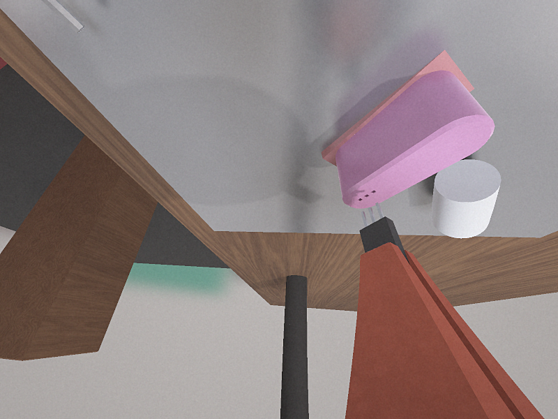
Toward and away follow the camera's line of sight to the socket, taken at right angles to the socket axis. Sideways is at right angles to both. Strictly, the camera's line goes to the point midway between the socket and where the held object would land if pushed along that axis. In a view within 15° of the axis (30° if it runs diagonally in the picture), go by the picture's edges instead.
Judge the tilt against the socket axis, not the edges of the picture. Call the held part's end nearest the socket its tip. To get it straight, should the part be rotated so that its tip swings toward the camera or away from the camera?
Toward the camera
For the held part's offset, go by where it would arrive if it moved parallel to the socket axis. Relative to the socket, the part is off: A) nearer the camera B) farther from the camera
A
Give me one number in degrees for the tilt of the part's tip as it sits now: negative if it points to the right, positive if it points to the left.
+3°
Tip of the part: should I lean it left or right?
Right.
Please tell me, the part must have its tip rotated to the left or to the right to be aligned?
To the right.
